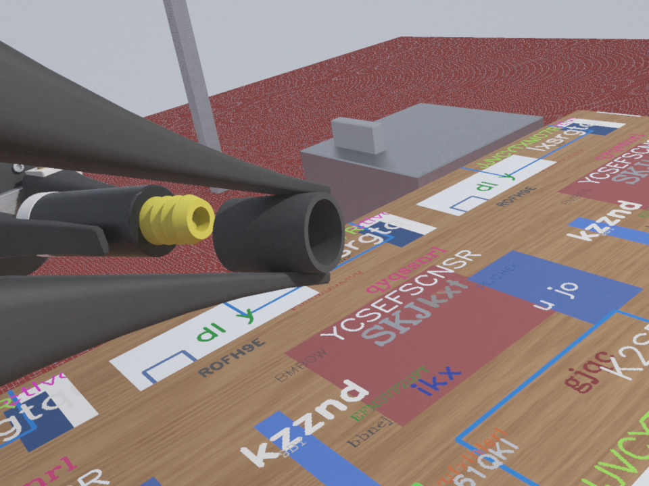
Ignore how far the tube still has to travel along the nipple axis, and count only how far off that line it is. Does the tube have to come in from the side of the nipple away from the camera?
No
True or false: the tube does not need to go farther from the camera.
False
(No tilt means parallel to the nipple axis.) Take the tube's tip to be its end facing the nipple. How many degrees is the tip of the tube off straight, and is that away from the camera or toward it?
3°, toward the camera
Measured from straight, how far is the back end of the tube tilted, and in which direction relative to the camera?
3°, away from the camera
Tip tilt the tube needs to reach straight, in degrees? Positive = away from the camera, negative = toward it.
+3°
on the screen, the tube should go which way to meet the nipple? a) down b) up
b
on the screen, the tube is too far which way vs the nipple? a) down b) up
a
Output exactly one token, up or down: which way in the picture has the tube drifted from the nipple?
down
